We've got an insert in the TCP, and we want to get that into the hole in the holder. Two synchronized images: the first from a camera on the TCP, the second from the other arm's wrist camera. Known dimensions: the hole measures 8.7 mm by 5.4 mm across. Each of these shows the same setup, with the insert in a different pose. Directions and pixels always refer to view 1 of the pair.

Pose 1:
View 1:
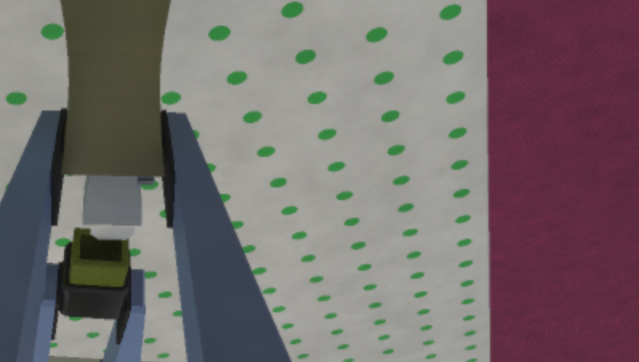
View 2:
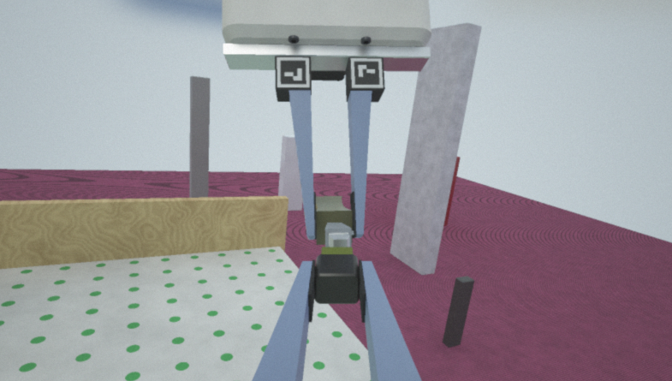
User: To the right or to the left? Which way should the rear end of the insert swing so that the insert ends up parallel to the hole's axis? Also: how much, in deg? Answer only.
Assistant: right, 7.2 degrees
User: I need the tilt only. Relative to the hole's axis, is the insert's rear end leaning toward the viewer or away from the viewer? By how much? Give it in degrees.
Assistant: away, 7.6 degrees
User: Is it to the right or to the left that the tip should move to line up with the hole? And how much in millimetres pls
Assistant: left, 1.5 mm
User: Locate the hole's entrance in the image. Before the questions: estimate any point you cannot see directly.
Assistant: (101, 247)
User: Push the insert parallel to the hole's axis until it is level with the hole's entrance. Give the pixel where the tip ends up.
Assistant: (107, 253)

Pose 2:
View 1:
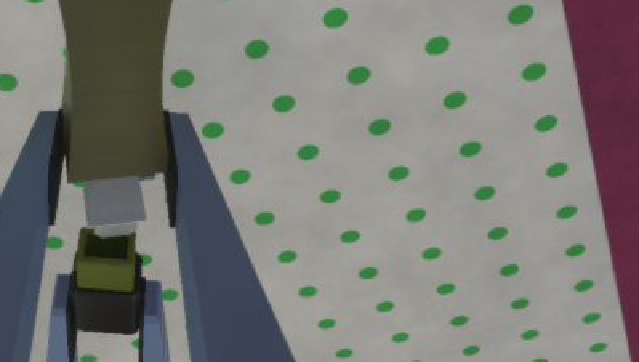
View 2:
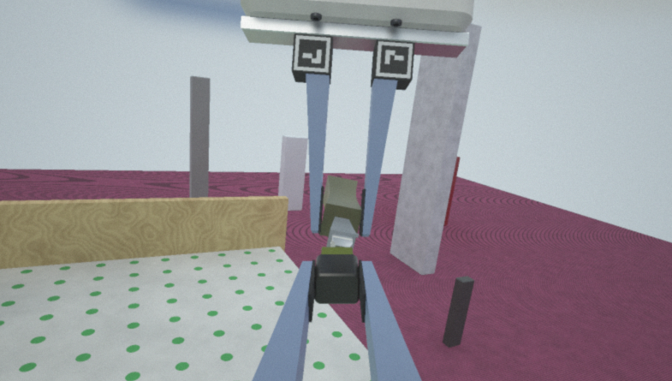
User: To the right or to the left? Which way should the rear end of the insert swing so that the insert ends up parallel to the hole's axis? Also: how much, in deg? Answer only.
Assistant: right, 0.3 degrees
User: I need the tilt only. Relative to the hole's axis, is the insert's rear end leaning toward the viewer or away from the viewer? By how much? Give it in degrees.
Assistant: toward, 2.0 degrees
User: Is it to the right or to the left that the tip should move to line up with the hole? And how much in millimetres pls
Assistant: left, 1.8 mm
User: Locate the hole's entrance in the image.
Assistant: (106, 245)
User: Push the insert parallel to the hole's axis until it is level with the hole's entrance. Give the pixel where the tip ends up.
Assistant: (114, 245)

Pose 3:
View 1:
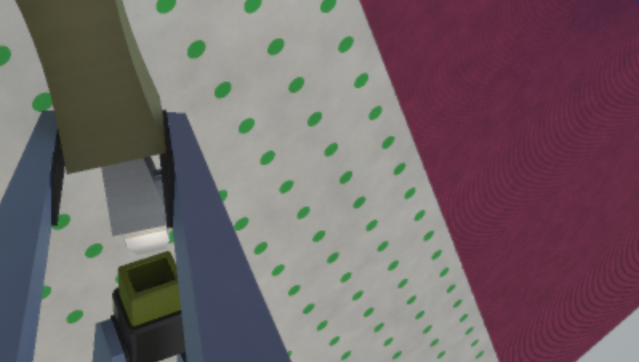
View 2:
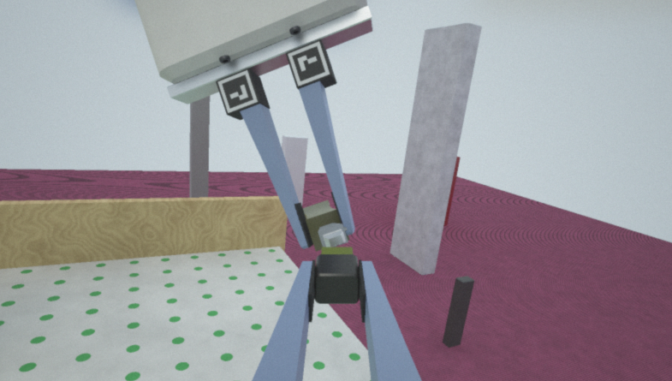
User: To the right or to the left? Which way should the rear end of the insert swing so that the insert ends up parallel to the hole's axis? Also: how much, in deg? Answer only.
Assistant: right, 12.7 degrees
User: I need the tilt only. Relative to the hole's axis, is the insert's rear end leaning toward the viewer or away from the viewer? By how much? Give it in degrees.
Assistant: away, 9.1 degrees
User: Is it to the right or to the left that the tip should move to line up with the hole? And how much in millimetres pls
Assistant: 0.0 mm
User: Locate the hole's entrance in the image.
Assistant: (150, 274)
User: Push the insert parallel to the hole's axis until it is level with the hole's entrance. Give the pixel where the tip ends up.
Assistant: (151, 280)

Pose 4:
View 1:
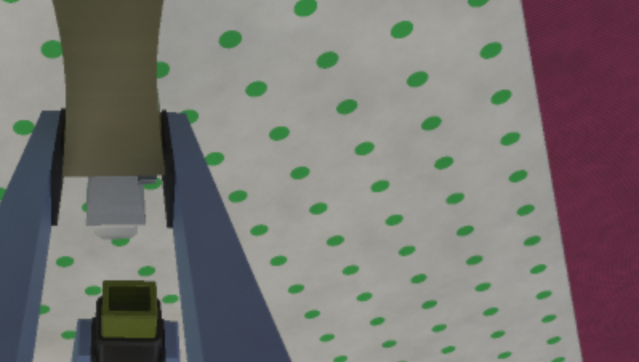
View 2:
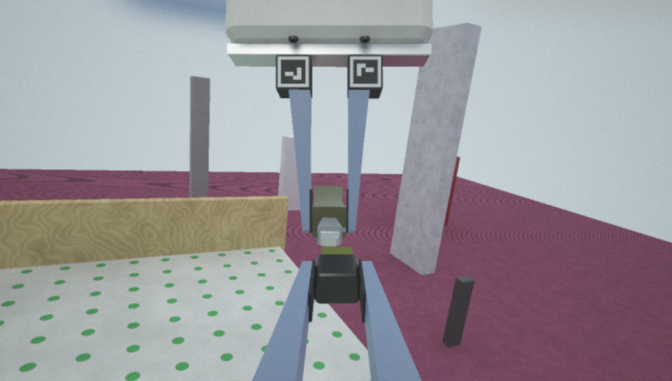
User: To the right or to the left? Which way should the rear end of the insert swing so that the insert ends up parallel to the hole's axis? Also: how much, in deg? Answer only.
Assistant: right, 1.9 degrees
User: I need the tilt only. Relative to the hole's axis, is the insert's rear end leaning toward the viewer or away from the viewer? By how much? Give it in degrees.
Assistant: away, 2.7 degrees
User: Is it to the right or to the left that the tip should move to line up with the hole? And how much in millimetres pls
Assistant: right, 3.2 mm
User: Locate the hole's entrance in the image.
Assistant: (129, 298)
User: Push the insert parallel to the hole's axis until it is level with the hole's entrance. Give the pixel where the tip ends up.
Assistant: (115, 283)

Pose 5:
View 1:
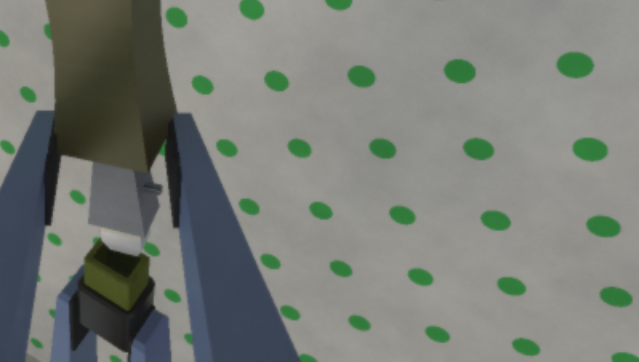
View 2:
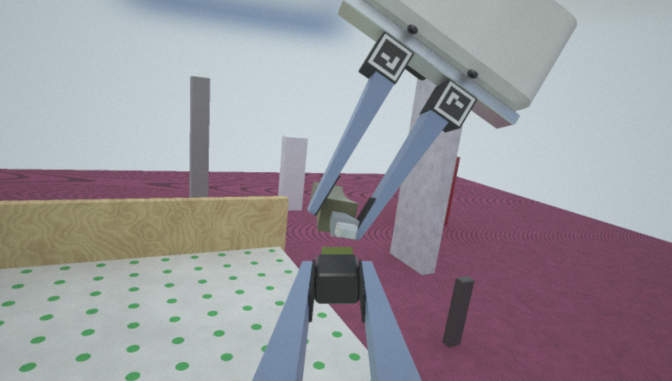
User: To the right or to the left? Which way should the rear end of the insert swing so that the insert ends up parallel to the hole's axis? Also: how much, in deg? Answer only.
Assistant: right, 5.1 degrees
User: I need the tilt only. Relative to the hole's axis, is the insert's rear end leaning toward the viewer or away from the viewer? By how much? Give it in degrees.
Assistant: away, 9.6 degrees
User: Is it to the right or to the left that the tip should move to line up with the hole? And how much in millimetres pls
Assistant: left, 2.0 mm
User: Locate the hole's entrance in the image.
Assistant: (116, 257)
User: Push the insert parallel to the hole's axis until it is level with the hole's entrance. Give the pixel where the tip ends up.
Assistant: (125, 283)

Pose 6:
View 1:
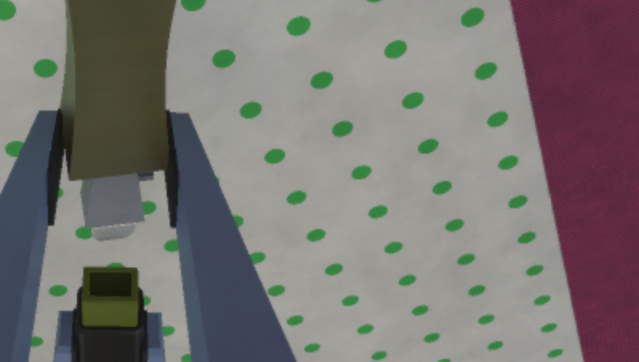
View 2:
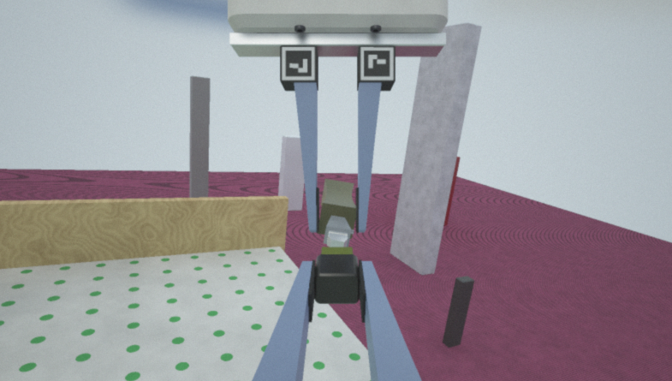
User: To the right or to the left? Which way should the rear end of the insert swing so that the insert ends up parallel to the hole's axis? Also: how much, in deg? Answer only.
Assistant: 0.0 degrees
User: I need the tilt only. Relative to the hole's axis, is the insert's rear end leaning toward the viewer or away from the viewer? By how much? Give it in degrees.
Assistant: 0.0 degrees
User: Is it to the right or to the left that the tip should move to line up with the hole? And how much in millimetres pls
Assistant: left, 0.1 mm
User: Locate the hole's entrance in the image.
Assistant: (110, 283)
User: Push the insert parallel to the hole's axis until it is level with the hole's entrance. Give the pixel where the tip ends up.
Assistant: (111, 275)
